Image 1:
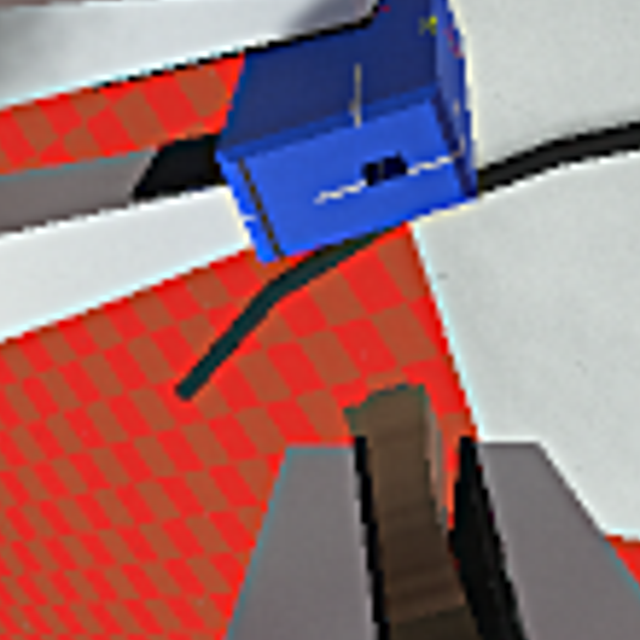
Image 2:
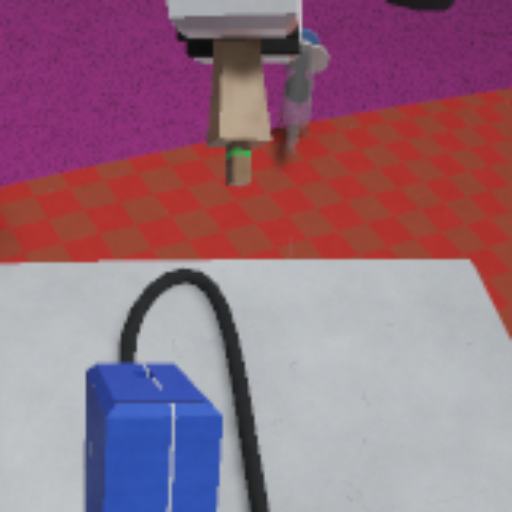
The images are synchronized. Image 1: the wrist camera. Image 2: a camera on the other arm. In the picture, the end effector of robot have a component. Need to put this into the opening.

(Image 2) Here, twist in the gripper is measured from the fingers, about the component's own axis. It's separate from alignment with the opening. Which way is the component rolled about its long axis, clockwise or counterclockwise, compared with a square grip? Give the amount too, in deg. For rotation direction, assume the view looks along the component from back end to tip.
Unclear from this view: probably between 9.0° clockwise and 25.0° counterclockwise. I'd look again from closer, or from another side.
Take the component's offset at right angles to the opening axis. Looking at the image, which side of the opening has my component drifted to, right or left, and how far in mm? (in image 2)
Right, 11 mm
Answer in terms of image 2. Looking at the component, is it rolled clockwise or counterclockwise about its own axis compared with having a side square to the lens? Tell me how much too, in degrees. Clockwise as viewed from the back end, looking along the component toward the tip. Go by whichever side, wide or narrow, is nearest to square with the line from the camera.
Unclear from this view: probably between 5.0° counterclockwise and 51.0° counterclockwise. I'd look again from closer, or from another side.
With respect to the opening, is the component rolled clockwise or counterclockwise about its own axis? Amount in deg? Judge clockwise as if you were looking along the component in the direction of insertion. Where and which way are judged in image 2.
Hard to tell from this view: probably between 11.0° clockwise and 23.0° counterclockwise. A closer look or another angle would help.
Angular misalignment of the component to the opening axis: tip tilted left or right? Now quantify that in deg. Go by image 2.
right, 1.1°
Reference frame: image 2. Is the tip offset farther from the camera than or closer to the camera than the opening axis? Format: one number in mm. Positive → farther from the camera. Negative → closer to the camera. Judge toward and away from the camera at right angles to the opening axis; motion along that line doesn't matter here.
0
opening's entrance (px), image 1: (384, 170)
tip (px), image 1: (390, 397)
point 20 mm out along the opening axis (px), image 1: (380, 267)
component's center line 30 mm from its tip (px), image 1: (424, 621)
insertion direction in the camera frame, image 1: [0.07, -0.33, 0.94]
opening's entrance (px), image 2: (143, 374)
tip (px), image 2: (238, 184)
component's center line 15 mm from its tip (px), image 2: (236, 60)
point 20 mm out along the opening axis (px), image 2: (148, 209)
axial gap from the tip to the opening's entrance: 23 mm
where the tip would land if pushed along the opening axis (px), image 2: (230, 378)
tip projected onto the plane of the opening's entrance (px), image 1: (393, 270)
